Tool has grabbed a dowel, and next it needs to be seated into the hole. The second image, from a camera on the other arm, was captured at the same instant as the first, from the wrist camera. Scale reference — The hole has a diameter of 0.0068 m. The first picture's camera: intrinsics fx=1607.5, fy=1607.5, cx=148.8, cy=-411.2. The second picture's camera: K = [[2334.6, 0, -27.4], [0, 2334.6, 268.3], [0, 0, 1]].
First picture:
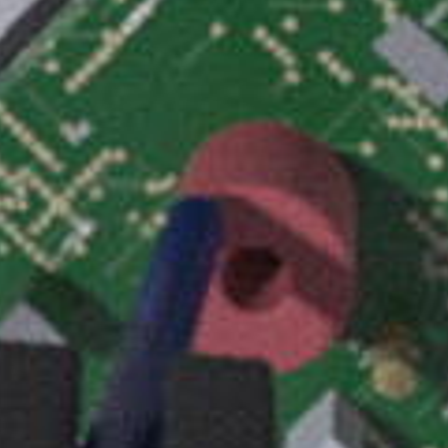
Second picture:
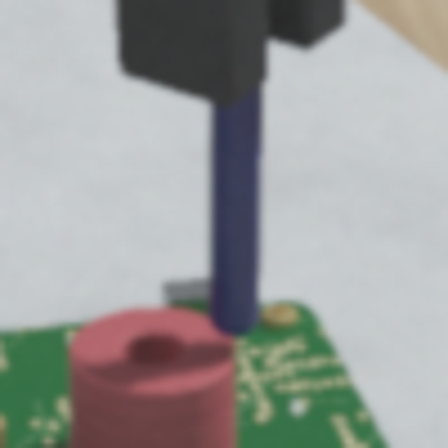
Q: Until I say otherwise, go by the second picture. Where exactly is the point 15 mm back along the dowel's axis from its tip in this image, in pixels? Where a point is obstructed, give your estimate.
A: [235, 209]

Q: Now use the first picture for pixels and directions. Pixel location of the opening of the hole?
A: [255, 281]

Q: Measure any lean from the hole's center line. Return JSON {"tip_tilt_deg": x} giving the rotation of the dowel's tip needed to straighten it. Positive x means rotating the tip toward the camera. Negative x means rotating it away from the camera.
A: {"tip_tilt_deg": -3}

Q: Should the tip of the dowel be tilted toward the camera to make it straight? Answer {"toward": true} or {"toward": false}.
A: {"toward": false}

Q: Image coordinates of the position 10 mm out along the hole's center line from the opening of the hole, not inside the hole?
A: [246, 338]

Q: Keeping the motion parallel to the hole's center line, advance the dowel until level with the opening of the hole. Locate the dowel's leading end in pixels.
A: [202, 204]

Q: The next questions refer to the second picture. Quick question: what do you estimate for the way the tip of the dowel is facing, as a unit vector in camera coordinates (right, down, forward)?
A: [0.04, 0.90, 0.43]

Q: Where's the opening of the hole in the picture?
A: [152, 347]

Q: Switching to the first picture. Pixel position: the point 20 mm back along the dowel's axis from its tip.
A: [160, 332]

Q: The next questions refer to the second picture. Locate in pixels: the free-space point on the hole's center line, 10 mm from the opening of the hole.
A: [152, 267]

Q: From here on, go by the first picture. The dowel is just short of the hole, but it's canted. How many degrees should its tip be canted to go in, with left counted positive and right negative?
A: +3°

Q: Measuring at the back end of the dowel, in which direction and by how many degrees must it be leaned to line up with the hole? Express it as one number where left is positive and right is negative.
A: -3°

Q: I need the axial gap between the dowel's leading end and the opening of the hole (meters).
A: 0.002

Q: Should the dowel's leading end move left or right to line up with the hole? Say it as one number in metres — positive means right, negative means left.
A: 0.006

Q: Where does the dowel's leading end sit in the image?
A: [200, 211]

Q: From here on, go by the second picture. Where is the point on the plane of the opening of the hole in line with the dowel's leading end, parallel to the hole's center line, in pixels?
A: [233, 347]

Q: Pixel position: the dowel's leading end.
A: [233, 335]

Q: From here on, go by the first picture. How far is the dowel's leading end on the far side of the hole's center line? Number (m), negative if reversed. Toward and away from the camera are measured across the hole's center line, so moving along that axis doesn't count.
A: -0.006

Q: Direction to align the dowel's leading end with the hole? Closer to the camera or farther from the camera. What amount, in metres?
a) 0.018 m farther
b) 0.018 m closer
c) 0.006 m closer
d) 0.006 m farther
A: d

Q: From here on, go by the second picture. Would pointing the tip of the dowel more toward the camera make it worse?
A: Yes

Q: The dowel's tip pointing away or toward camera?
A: toward
